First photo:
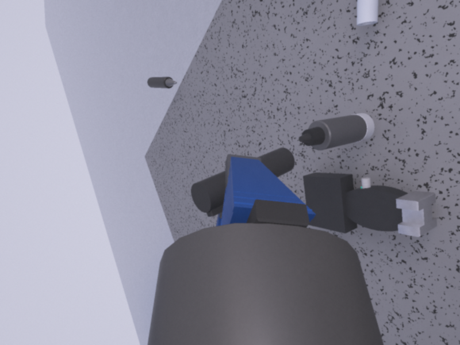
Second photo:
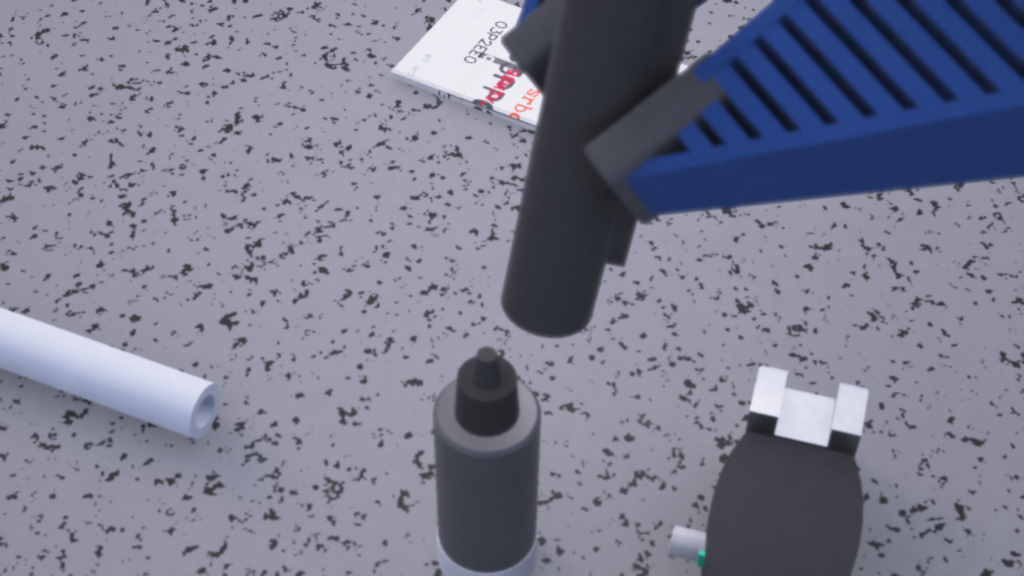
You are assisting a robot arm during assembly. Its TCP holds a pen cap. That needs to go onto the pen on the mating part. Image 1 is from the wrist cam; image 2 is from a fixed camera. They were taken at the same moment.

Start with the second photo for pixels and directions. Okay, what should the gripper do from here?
Tilt the pen cap's tail end 8° left and 5° closer to the camera, pivoting on its leading end. Move the pen cap 8.0 mm left and 2.0 mm farther from the camera. Then guide it straight on.
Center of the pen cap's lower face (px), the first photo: (284, 159)
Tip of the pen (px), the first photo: (300, 139)
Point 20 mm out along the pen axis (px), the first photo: (271, 145)
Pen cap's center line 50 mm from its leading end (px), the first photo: (206, 195)
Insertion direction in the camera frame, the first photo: [0.82, -0.20, 0.53]
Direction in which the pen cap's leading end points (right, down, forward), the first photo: [0.73, -0.31, 0.60]
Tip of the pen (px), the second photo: (486, 354)
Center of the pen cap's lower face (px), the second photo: (546, 306)
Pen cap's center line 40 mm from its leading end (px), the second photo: (604, 61)
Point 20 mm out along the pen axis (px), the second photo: (486, 256)
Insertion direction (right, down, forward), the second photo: [-0.01, 0.67, 0.74]
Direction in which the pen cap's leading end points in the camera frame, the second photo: [-0.15, 0.72, 0.68]
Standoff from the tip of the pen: 12.6 mm
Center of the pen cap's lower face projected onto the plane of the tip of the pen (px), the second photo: (543, 366)
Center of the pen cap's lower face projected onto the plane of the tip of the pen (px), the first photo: (302, 155)
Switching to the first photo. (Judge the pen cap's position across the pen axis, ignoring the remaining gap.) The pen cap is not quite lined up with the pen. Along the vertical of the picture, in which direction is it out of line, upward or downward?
Downward
